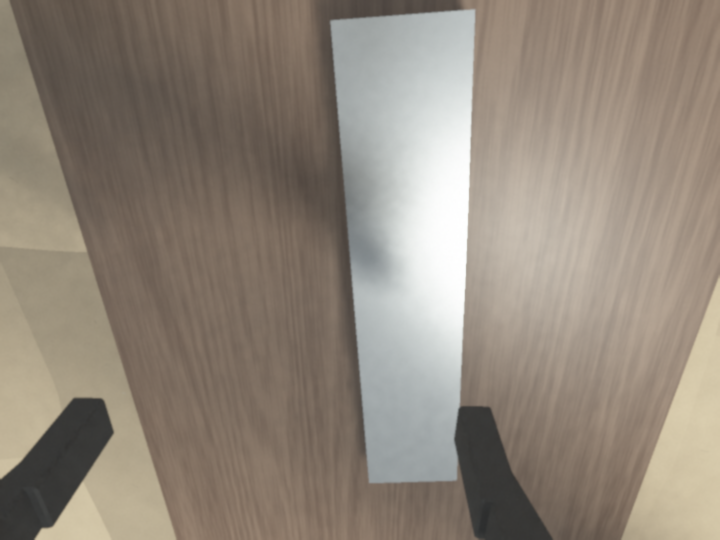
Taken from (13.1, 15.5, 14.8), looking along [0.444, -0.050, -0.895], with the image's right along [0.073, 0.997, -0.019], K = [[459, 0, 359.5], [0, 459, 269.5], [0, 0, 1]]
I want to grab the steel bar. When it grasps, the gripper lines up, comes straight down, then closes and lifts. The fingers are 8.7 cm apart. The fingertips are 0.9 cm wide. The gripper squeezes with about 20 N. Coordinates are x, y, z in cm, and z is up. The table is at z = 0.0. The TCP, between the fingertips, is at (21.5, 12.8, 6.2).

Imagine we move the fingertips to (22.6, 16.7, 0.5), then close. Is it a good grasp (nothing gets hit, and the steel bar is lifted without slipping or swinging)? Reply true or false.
true
